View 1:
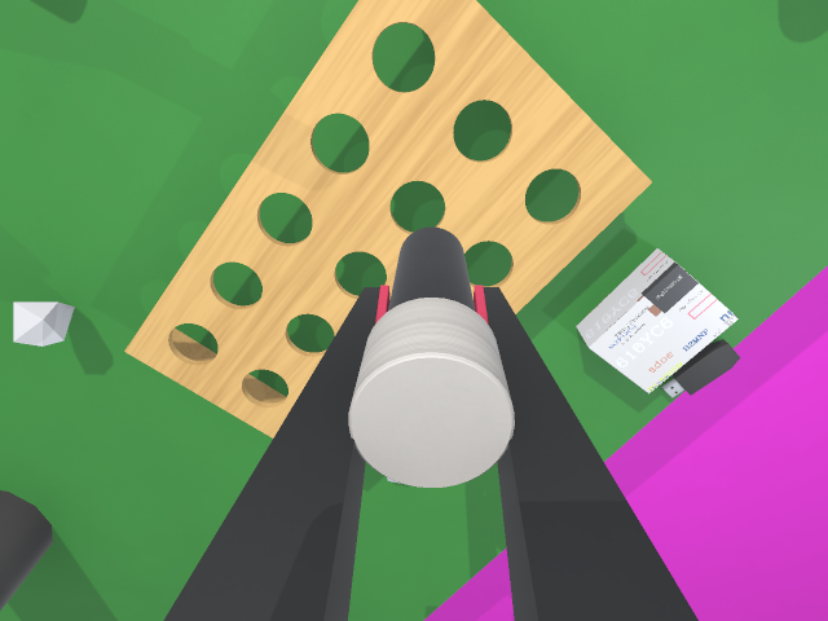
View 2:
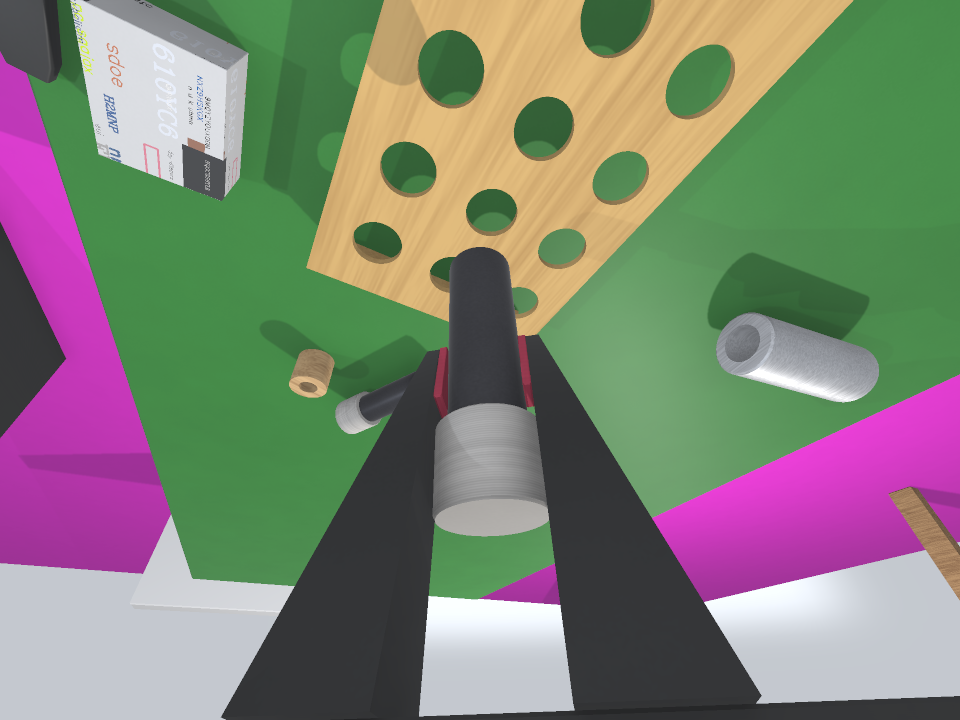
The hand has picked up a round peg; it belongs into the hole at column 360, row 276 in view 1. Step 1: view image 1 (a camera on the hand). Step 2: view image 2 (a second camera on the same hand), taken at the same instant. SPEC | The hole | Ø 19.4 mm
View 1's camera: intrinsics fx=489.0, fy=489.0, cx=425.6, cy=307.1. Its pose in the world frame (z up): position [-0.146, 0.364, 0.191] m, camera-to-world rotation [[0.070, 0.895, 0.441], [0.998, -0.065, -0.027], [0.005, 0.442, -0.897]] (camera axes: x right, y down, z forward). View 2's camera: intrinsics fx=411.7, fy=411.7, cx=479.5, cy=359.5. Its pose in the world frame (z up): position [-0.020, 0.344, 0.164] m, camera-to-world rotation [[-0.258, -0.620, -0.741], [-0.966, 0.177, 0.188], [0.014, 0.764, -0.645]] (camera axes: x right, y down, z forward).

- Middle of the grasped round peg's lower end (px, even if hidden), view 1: (431, 257)
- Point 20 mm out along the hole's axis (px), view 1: (353, 299)
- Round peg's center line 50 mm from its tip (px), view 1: (431, 340)
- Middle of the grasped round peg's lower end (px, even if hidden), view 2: (479, 268)
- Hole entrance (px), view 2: (543, 130)
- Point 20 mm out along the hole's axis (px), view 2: (551, 158)
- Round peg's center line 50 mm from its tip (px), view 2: (486, 405)
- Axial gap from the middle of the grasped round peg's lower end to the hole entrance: 37 mm
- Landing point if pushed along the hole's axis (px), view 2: (478, 205)
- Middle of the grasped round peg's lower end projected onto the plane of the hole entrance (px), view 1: (430, 220)
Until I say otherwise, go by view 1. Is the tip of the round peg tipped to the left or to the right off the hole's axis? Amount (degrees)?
Right, 1.3°
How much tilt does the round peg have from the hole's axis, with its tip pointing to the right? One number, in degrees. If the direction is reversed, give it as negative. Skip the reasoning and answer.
1.3
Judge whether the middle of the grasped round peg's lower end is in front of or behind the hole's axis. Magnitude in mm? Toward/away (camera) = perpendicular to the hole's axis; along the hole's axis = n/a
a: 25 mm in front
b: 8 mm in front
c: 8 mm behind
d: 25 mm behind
a
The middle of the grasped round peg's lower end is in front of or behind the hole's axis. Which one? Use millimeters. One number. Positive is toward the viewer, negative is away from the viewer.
25
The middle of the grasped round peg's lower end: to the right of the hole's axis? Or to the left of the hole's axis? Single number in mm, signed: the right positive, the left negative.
22
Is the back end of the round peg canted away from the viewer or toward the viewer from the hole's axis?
Toward
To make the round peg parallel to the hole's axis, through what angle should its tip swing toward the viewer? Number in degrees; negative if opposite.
1.8
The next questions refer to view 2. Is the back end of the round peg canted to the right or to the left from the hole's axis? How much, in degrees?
Right, 0.9°
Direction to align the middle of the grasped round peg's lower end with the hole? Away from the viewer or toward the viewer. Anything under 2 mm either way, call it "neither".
Toward
